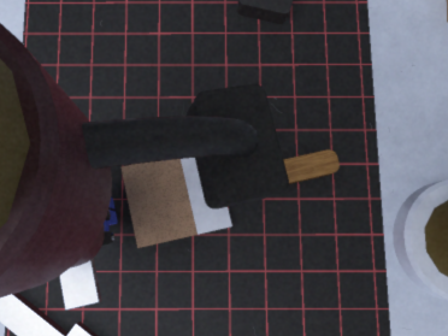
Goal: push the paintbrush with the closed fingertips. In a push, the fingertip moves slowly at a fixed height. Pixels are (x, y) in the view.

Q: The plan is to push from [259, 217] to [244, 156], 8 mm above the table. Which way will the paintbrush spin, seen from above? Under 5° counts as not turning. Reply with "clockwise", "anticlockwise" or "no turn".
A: anticlockwise
